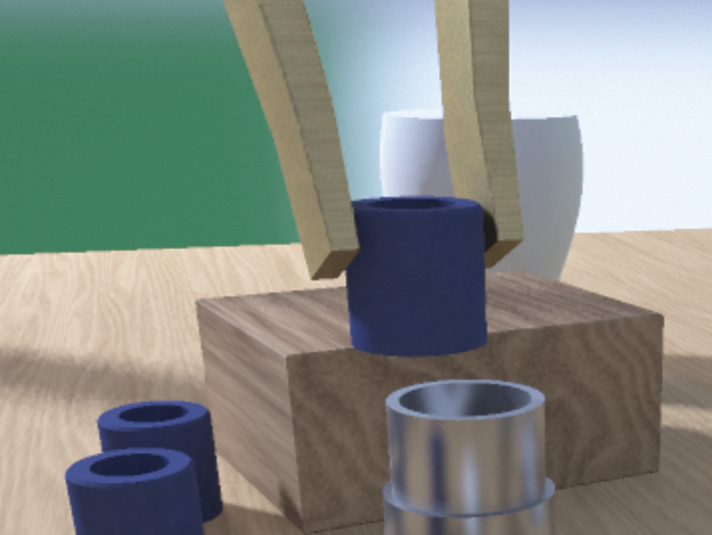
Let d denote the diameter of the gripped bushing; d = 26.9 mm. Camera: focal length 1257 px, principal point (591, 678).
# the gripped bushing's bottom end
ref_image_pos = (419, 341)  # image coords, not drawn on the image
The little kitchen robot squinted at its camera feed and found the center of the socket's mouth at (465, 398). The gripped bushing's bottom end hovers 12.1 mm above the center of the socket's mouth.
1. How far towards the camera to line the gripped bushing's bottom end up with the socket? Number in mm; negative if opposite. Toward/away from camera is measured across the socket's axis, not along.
-1.7

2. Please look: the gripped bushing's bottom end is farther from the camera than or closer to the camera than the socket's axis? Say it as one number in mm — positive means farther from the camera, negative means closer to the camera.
-1.7

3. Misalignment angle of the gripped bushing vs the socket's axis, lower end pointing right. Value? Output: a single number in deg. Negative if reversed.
0.1

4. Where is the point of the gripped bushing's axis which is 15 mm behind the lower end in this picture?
(415, 262)

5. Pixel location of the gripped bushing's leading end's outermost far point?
(420, 327)

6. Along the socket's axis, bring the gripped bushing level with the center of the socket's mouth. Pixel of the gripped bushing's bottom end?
(423, 401)
